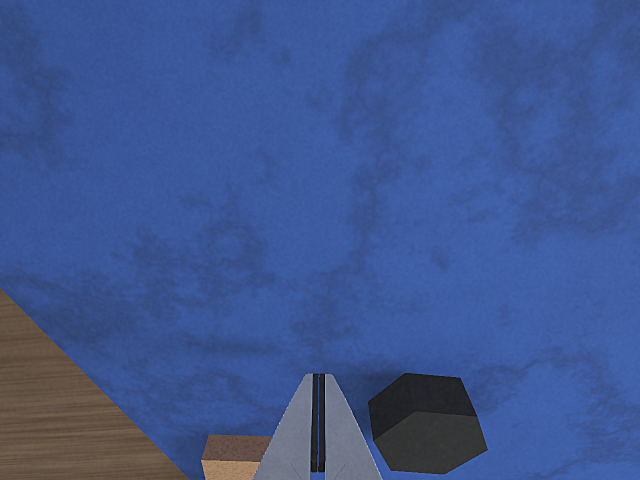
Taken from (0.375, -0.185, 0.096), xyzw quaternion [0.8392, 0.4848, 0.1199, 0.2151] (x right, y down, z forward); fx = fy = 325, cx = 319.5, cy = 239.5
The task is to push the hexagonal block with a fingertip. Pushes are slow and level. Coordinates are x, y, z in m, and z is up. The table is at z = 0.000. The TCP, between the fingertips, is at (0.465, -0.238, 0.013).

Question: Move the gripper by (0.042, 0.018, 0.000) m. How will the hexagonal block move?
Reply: It slides along with almost no turn.

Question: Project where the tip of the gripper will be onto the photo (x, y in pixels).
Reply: (407, 422)

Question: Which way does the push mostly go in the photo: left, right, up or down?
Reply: right

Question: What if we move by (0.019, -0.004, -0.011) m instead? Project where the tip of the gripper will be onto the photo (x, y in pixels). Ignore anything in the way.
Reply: (333, 386)

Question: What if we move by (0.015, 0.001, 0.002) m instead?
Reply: (339, 404)
